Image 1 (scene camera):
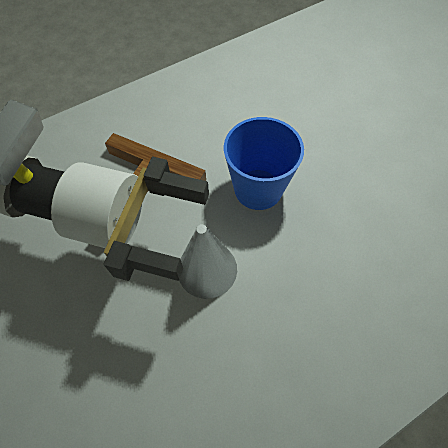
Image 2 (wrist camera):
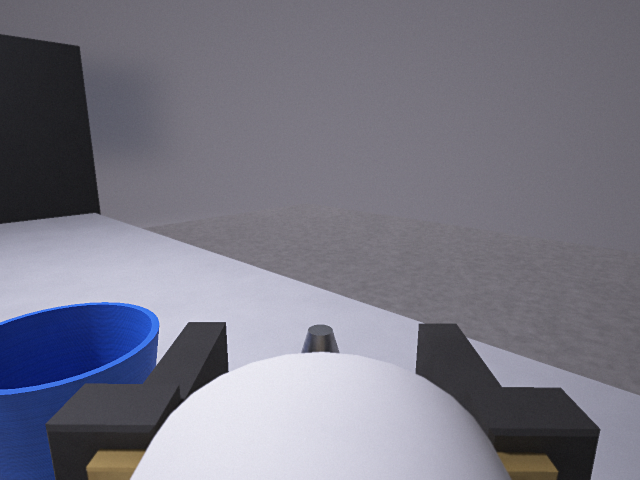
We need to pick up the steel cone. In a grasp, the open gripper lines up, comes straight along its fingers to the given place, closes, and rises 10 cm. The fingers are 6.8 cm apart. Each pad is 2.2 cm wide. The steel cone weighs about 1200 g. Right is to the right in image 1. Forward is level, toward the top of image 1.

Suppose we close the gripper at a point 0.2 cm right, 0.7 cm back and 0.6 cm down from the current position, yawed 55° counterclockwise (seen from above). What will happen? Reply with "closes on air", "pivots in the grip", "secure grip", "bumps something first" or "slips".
slips
